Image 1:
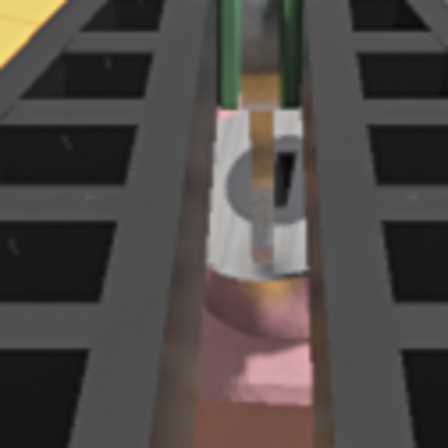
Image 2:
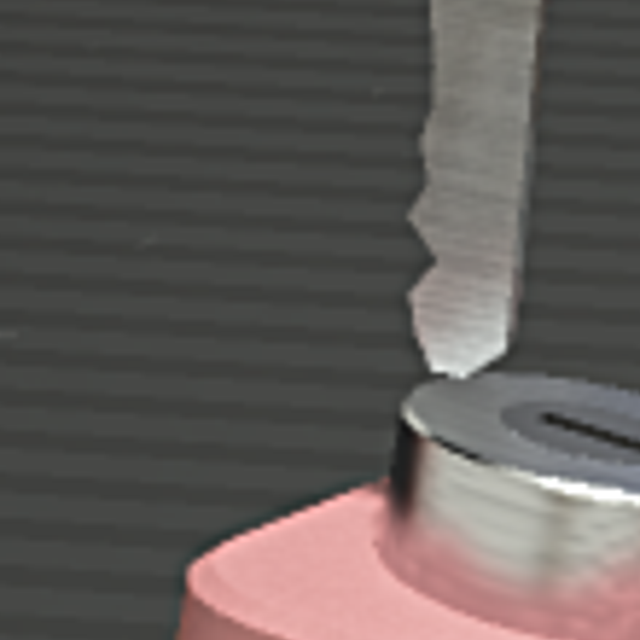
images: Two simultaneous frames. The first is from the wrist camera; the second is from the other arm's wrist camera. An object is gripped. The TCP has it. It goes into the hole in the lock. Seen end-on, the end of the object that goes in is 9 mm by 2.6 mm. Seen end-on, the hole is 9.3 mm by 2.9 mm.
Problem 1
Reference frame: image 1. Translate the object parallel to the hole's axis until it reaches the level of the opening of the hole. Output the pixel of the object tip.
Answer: x=265, y=262

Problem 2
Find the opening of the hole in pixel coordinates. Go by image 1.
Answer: x=281, y=179

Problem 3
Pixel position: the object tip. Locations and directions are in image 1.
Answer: x=262, y=253

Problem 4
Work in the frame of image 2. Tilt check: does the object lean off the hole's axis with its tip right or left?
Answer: right

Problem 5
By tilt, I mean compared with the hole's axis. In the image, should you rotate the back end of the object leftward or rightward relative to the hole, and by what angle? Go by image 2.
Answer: Rightward, 5°

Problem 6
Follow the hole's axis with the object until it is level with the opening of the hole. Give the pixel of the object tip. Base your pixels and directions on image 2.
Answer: x=449, y=388

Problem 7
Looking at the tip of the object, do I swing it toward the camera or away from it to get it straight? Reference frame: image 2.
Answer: Toward

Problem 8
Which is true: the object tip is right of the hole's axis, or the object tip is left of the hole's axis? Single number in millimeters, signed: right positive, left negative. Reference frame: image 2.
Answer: -12

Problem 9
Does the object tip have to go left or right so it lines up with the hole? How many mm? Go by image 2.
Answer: 12 mm right

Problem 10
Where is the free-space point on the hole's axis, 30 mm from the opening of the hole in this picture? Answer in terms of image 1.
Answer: x=235, y=5

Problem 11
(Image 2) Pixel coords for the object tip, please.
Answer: x=453, y=367

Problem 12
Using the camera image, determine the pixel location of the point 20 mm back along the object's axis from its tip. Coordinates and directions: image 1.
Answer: x=261, y=140

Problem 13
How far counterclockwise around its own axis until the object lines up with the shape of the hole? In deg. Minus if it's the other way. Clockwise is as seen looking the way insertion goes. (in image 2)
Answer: -10

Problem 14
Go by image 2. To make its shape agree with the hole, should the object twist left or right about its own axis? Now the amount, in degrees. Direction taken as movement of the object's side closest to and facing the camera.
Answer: 10° left

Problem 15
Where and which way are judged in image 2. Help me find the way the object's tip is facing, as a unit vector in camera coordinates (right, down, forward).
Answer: [-0.11, 0.91, 0.40]

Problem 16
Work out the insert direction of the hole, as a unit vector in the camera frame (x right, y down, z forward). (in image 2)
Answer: [-0.19, 0.95, 0.24]

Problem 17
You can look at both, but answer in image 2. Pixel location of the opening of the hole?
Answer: x=594, y=433

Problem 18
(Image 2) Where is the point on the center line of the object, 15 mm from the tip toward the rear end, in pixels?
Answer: x=469, y=191

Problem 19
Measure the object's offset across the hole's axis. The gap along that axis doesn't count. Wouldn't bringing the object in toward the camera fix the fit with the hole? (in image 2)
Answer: Yes

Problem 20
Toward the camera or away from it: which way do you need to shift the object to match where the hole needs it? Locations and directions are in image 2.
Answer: Toward
